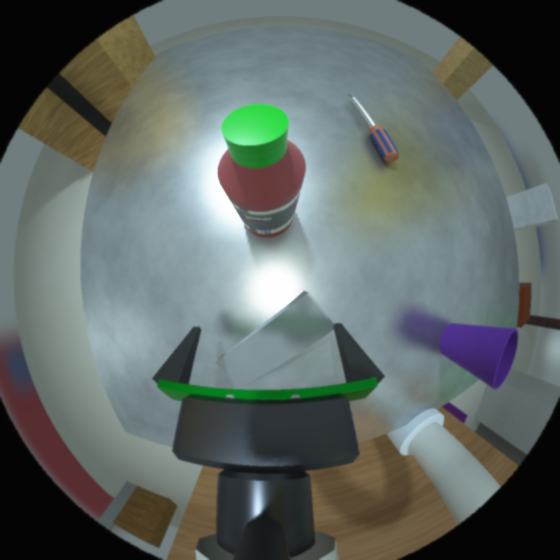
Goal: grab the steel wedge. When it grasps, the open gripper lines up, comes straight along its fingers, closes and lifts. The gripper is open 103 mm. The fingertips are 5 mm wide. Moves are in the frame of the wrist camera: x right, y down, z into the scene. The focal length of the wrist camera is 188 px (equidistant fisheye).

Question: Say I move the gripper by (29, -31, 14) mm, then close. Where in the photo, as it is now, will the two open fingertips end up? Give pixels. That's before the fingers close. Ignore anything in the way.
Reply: (238, 288) and (361, 283)

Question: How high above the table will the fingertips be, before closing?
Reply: 22 mm

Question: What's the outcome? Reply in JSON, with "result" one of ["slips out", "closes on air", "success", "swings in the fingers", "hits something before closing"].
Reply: {"result": "slips out"}
